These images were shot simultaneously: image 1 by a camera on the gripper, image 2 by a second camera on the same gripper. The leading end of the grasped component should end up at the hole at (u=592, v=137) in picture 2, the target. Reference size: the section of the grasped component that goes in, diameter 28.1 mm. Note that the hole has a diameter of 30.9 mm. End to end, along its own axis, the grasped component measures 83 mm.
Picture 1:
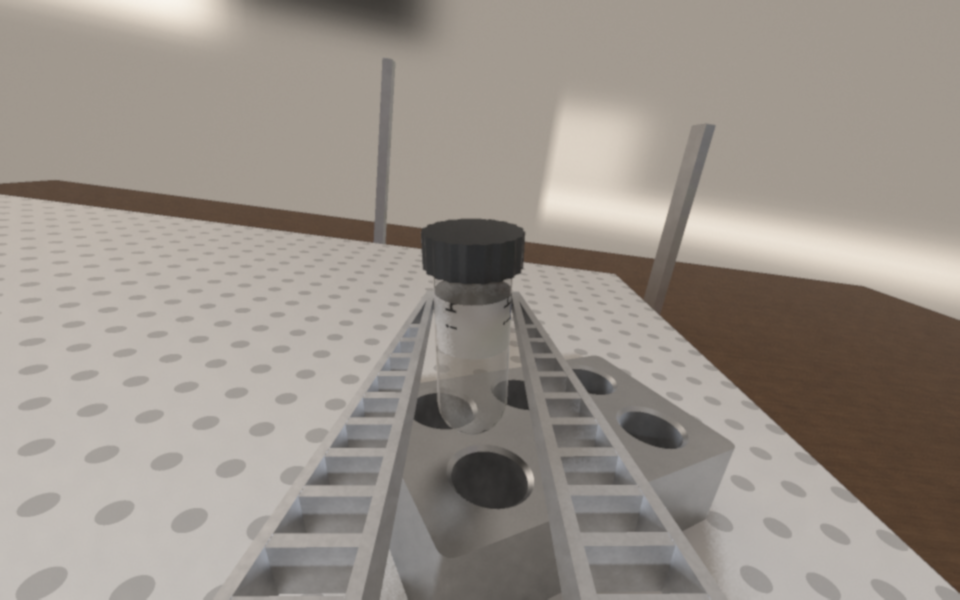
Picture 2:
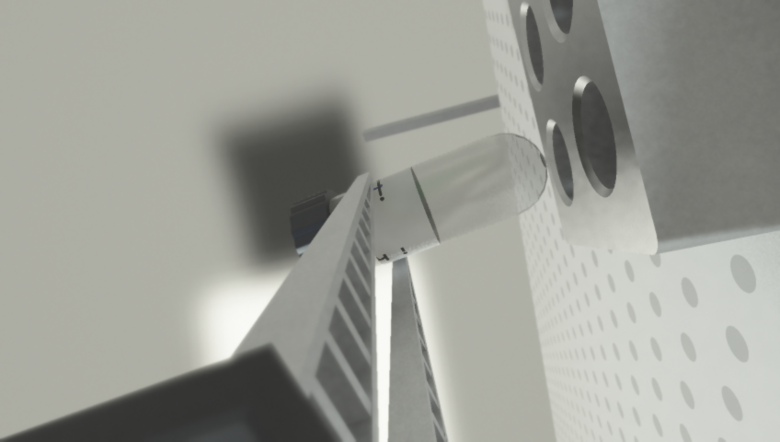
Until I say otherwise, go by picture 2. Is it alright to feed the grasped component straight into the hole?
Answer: No. Swing the grasped component's tail end 8° toward the top of the picture, pivoting on its tip. Shift the grasped component 3.1 mm toward the top of the picture and 16.5 mm toward the viewer. Then push it straight in.
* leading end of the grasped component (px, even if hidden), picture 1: [472, 425]
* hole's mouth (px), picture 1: [490, 473]
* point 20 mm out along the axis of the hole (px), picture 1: [497, 431]
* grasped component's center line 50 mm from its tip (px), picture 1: [472, 318]
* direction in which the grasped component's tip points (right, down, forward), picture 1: [-0.01, 0.91, 0.41]
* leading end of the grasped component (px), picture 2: [543, 160]
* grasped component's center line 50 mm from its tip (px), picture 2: [401, 214]
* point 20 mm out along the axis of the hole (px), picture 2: [521, 154]
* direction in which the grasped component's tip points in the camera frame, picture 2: [0.92, -0.35, -0.15]
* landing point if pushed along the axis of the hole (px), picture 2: [578, 151]
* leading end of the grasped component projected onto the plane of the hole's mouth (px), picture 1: [469, 447]
